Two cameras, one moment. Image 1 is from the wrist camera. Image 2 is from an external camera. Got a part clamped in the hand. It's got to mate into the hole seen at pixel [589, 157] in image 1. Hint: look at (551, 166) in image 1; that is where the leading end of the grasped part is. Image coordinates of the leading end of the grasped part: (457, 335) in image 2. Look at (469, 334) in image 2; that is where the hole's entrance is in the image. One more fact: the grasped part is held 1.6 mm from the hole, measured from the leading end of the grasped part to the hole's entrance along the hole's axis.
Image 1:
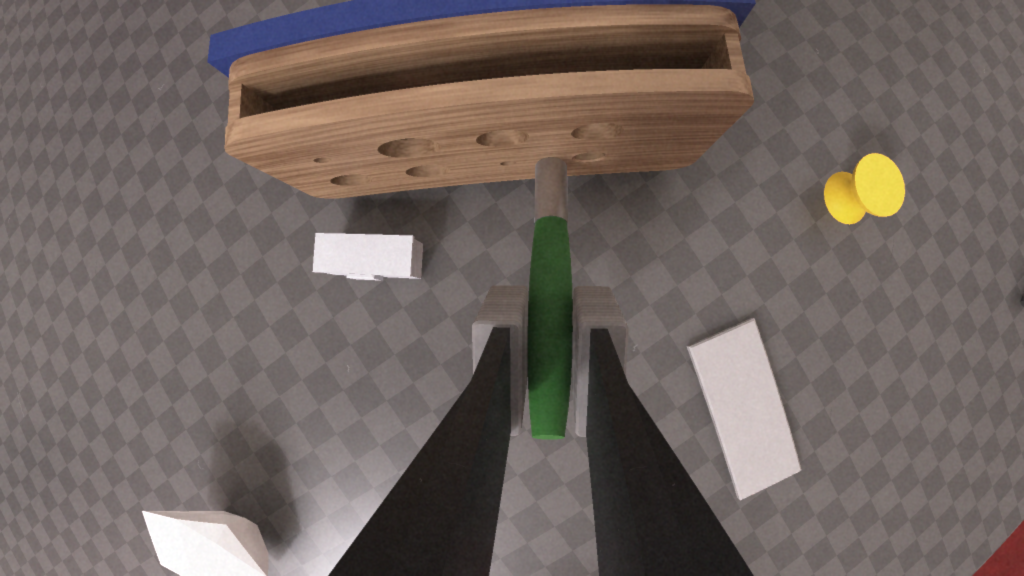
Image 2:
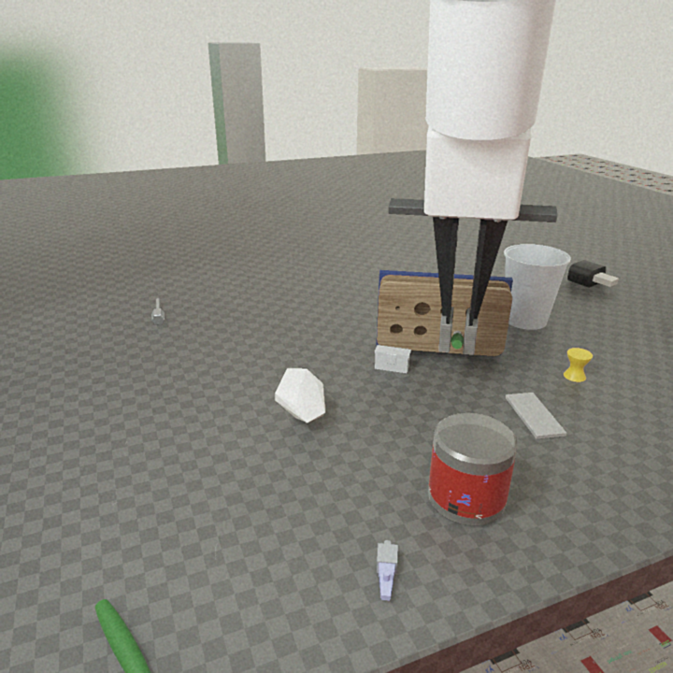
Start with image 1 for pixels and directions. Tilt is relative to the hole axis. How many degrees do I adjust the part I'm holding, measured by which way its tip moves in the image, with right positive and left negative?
-3°
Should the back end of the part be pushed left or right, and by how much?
Right, 3°
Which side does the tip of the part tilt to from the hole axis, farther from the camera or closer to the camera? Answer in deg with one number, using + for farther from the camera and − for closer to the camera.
21
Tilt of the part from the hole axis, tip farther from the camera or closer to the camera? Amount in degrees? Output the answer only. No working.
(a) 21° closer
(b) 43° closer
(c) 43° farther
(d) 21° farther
d
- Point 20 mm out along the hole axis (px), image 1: (597, 232)
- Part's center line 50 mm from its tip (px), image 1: (549, 352)
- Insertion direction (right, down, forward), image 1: [-0.07, -1.00, 0.03]
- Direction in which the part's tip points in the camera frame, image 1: [0.04, -0.92, 0.38]
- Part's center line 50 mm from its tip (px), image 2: (457, 341)
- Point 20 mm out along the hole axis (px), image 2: (471, 345)
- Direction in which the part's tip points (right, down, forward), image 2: [0.21, -0.11, 0.97]
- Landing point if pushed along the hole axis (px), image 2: (457, 334)
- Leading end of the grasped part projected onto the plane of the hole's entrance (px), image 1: (550, 160)
